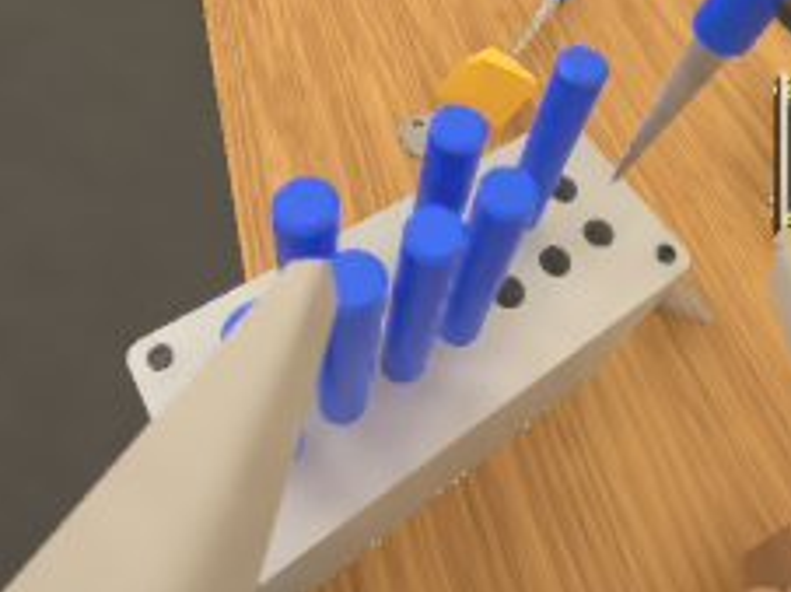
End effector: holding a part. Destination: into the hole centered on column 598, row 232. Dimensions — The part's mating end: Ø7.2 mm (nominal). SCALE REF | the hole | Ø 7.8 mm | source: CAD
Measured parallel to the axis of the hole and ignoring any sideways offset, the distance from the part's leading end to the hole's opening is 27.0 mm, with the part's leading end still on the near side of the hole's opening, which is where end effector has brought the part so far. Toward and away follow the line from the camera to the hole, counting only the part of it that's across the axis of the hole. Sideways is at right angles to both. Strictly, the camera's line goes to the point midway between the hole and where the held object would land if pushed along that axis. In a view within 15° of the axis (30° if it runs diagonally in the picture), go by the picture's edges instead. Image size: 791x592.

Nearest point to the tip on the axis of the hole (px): (633, 176)
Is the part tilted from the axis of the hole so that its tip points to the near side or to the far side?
Far side
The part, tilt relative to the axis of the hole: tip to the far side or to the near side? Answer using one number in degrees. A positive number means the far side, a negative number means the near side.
4.7
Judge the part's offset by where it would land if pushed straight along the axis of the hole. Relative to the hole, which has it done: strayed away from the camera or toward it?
toward
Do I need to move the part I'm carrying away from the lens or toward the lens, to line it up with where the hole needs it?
I need to move it away from the lens.
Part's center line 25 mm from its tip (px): (654, 125)
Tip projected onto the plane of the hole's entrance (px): (580, 237)
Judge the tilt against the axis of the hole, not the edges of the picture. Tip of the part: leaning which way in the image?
Left
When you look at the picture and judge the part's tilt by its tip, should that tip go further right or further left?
The tip should go further right.
